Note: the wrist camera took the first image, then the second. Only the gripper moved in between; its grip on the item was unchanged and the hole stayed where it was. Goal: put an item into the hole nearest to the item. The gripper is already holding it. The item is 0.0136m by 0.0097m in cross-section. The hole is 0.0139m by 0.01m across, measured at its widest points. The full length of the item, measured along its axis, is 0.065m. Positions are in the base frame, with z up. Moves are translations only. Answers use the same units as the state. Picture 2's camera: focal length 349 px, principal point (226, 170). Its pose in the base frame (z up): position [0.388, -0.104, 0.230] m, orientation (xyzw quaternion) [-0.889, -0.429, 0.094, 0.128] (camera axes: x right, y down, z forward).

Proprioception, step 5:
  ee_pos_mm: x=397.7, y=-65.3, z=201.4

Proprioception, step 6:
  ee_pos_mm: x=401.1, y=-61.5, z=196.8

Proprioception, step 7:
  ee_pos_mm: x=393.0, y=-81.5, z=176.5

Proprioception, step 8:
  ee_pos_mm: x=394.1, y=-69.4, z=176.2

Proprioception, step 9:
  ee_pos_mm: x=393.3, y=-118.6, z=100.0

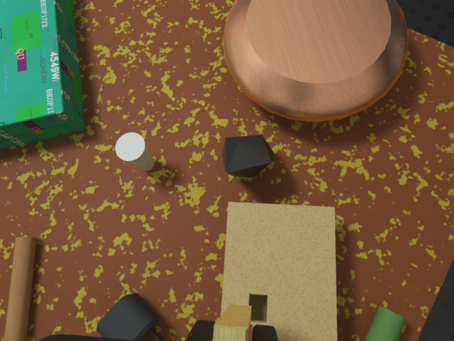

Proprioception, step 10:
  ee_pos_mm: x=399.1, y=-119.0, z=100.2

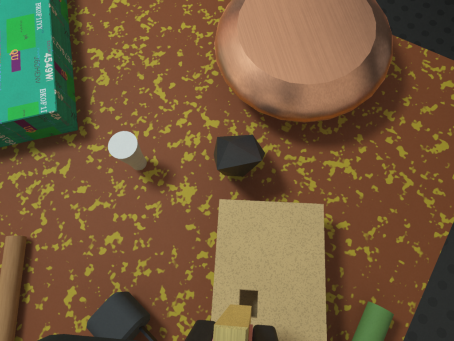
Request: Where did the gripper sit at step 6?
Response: x=401.1, y=-61.5, z=196.8

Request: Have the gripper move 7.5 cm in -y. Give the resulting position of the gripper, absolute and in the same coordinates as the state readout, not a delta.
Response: x=399.1, y=-194.0, z=100.2
